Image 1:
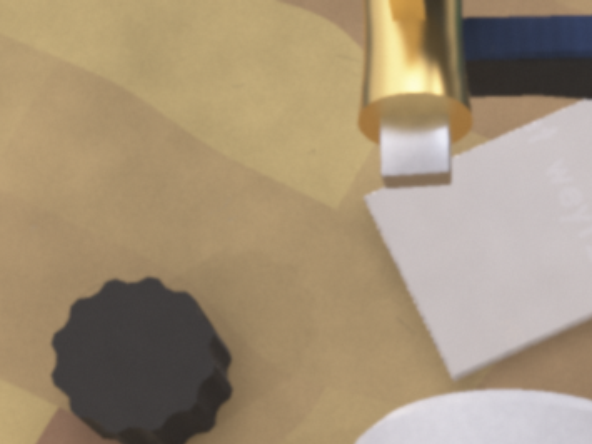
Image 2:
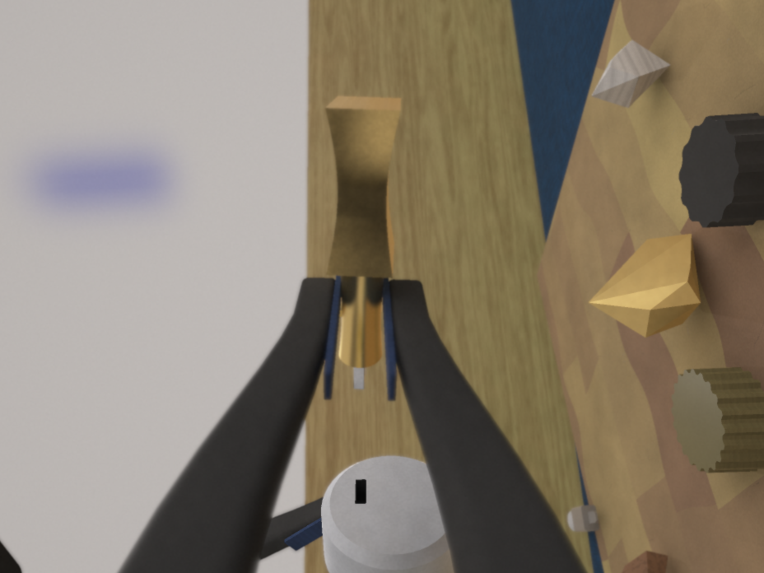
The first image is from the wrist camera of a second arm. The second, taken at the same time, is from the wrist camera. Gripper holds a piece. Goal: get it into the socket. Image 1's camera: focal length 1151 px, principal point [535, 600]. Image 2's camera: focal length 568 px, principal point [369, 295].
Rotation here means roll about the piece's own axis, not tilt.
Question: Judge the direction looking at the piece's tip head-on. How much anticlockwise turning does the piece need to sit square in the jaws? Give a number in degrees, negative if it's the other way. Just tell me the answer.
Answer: -3
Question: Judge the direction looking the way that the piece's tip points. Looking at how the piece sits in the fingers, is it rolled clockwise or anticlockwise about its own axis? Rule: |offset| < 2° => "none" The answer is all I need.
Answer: clockwise
